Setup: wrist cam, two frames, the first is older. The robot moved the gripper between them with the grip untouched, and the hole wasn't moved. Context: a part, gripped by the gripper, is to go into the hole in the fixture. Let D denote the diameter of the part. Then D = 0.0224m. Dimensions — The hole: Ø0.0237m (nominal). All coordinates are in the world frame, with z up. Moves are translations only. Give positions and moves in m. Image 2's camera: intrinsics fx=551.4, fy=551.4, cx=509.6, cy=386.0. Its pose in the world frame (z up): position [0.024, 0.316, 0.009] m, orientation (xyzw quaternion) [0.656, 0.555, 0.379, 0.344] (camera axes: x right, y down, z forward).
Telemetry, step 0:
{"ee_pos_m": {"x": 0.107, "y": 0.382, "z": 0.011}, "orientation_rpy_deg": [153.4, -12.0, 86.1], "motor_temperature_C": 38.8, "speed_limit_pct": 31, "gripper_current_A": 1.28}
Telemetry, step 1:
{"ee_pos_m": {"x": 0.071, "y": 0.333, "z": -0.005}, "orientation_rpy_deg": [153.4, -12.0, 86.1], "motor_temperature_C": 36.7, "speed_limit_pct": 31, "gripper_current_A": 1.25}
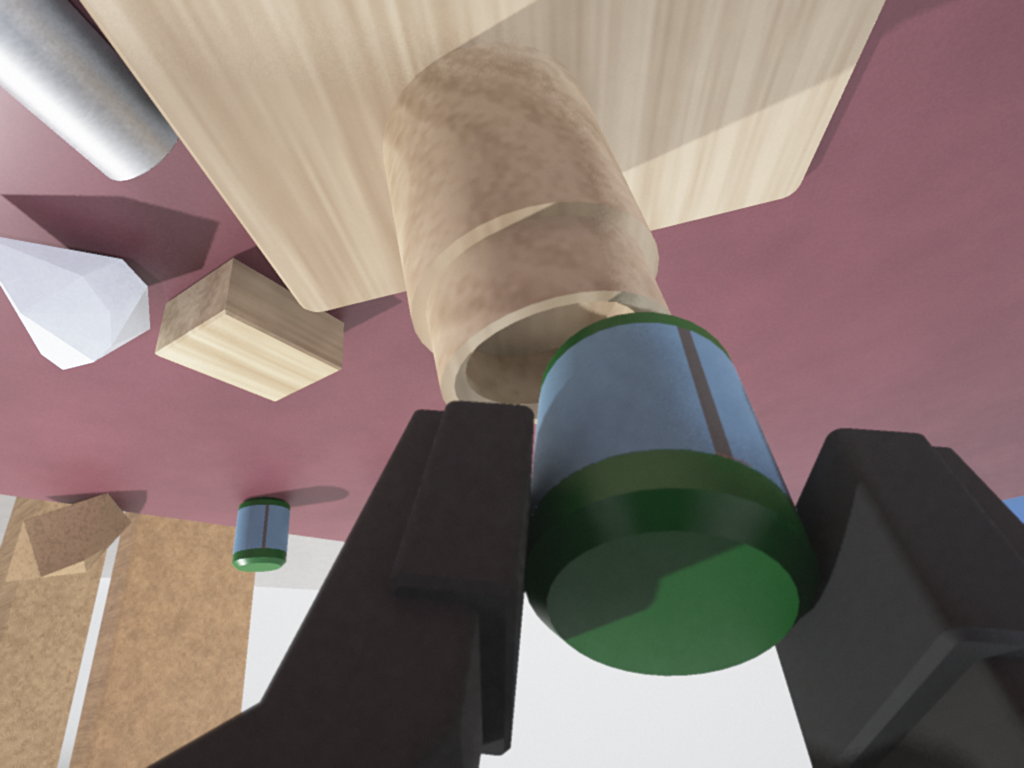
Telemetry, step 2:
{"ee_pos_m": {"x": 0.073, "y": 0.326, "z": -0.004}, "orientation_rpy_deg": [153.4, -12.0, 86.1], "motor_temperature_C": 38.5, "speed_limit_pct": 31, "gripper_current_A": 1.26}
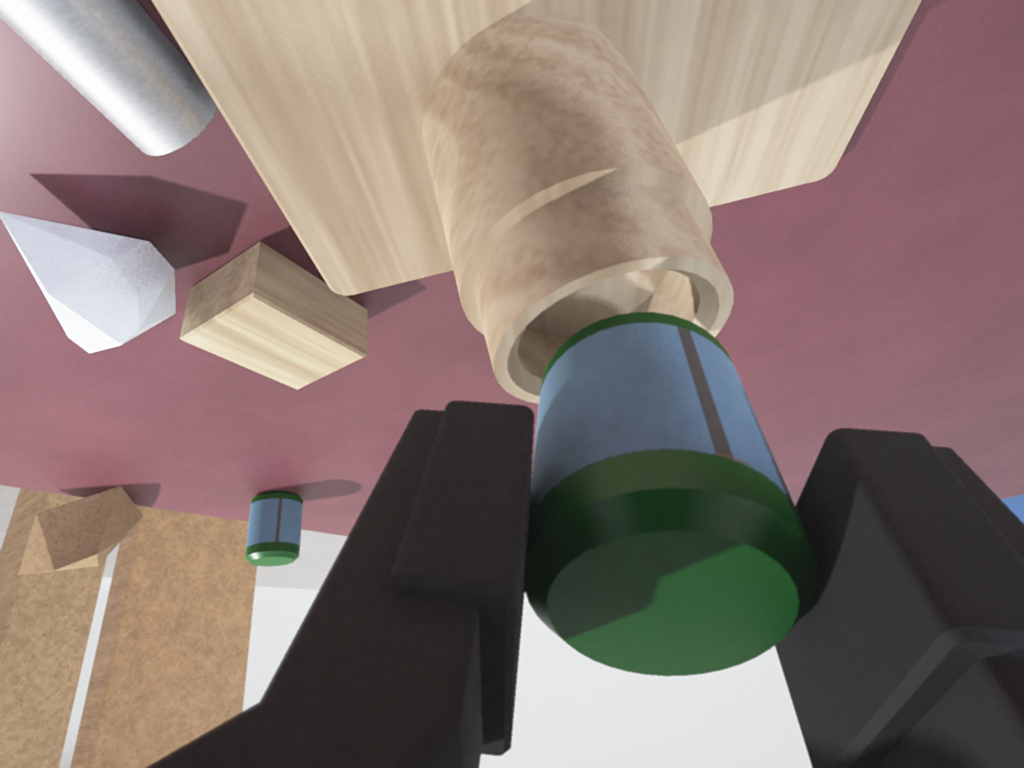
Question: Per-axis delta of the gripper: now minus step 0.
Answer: {"x": -0.034, "y": -0.056, "z": -0.015}

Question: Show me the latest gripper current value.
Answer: 1.26 A

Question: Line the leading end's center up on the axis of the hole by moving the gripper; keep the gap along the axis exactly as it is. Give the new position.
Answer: {"x": 0.073, "y": 0.325, "z": -0.004}

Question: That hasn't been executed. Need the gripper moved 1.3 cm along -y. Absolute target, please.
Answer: {"x": 0.073, "y": 0.313, "z": -0.004}
